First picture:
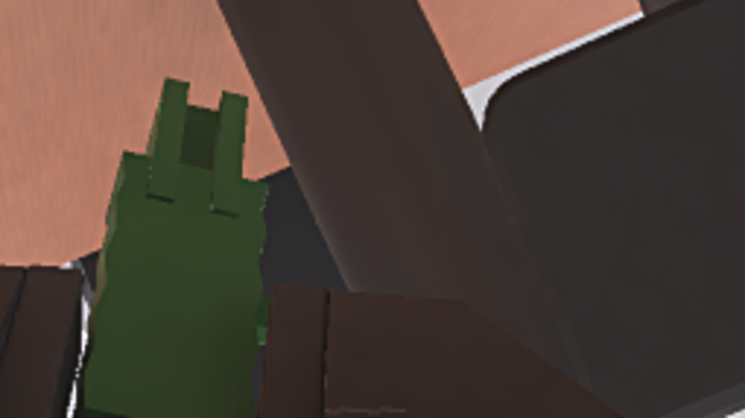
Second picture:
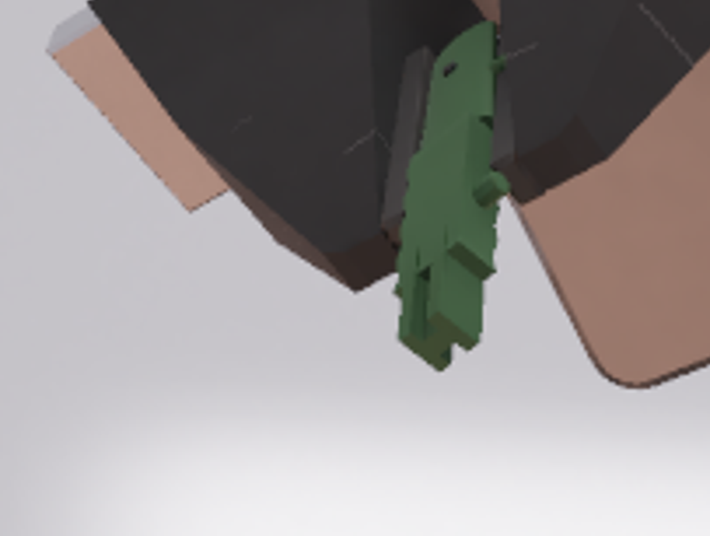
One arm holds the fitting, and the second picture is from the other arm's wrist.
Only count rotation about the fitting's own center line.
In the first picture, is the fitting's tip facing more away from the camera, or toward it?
Away
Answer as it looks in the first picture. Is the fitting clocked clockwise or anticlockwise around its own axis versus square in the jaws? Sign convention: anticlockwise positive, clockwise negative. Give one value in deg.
-11
